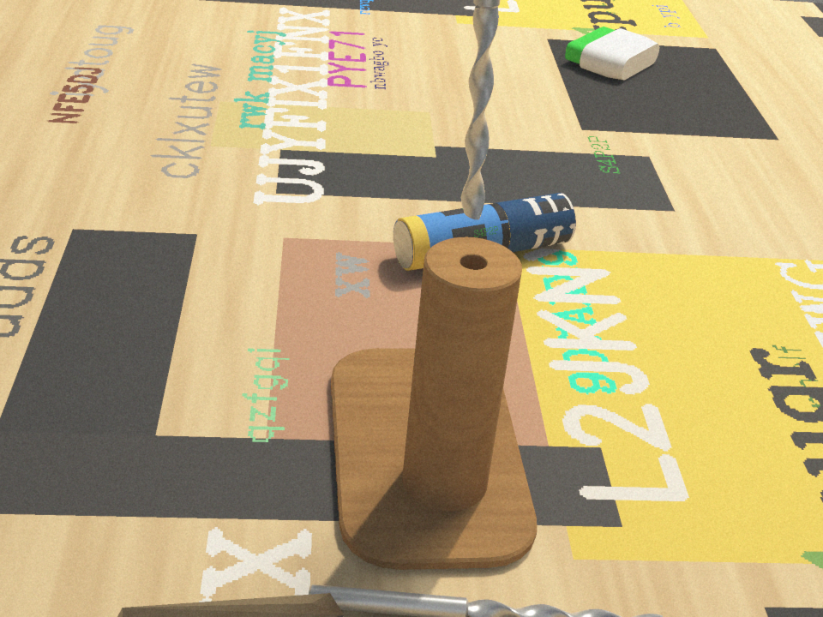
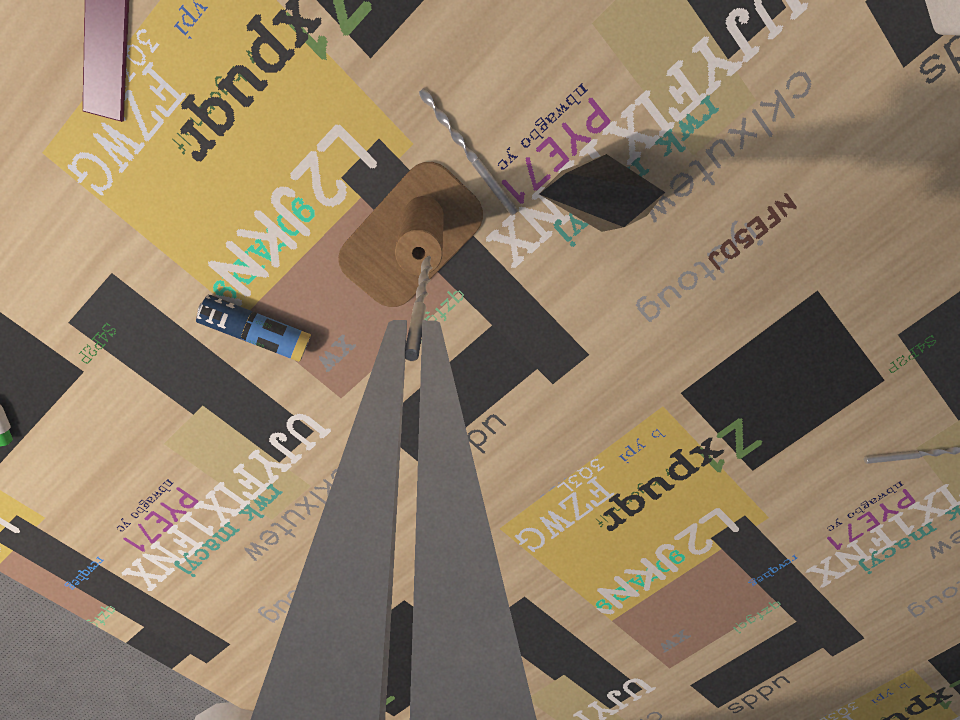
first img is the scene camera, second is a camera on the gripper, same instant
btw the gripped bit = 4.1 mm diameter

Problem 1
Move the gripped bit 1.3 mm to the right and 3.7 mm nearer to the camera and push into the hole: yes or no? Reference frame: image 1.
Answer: No. That move goes the wrong way. Tilt the gripped bit's rear end 3 degrees to the right and 5 degrees nearer to the camera, pivoting on its leading end. Move the gripped bit 1.3 mm to the right and 3.7 mm further from the camera. Then push it straight in.
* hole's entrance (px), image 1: (473, 261)
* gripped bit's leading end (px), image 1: (471, 215)
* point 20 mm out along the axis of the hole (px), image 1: (486, 163)
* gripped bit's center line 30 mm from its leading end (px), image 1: (483, 43)
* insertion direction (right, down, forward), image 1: [-0.08, 0.82, 0.57]
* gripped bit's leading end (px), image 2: (427, 260)
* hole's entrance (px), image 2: (418, 253)
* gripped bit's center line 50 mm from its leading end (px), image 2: (416, 328)
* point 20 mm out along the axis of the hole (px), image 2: (416, 270)
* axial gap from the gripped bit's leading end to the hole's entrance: 11.6 mm
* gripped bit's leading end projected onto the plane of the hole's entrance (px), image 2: (428, 250)
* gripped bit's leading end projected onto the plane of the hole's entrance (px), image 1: (464, 271)
